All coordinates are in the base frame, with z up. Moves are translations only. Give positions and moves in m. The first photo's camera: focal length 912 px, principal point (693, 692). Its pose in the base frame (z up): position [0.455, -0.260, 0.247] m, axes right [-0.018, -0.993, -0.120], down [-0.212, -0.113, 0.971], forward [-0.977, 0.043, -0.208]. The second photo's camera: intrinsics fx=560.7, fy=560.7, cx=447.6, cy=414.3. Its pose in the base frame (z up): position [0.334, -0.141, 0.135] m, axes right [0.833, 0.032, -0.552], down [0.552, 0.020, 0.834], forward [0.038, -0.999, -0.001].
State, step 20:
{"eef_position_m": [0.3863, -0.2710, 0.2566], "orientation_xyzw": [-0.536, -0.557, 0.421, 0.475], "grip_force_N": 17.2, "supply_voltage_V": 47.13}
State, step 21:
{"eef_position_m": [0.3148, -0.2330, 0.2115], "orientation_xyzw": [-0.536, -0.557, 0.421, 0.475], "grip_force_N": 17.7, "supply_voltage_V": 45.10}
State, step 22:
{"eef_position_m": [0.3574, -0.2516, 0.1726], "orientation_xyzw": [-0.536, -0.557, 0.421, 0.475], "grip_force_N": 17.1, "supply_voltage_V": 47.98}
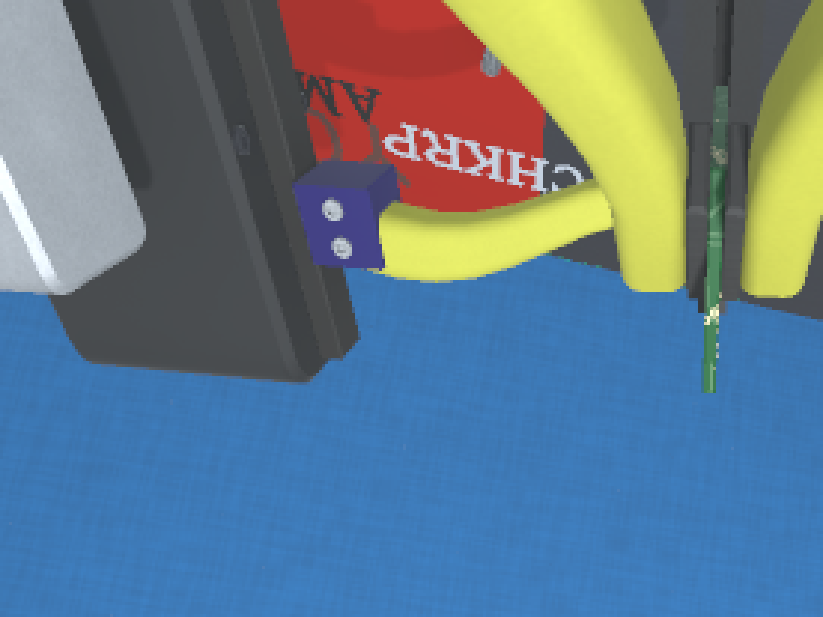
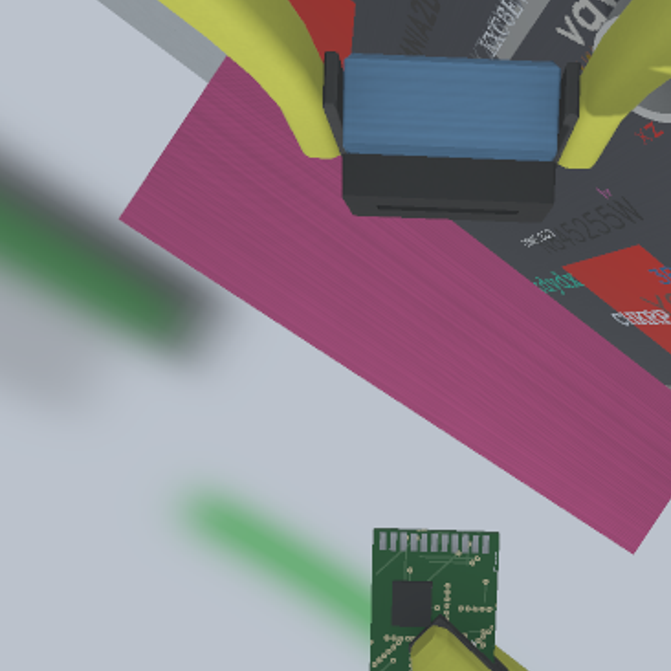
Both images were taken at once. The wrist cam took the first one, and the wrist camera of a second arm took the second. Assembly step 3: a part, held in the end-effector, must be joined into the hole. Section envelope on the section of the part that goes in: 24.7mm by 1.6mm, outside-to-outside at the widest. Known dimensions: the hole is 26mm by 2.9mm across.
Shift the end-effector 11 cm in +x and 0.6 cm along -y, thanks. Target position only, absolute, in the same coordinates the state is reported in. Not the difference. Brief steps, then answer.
Now at [0.3574, -0.2516, 0.1726]
Move by [0.1100, -0.0060, 0.0000]
x: 0.3574 + 0.1100 = 0.4674
y: -0.2516 - 0.0060 = -0.2576
z: 0.1726 + 0.0000 = 0.1726
Answer: [0.4674, -0.2576, 0.1726]

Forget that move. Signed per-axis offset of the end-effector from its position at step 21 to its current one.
[0.0426, -0.0186, -0.0389]

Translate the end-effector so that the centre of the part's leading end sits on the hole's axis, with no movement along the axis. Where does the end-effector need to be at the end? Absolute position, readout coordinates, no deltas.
[0.3574, -0.2516, 0.1726]
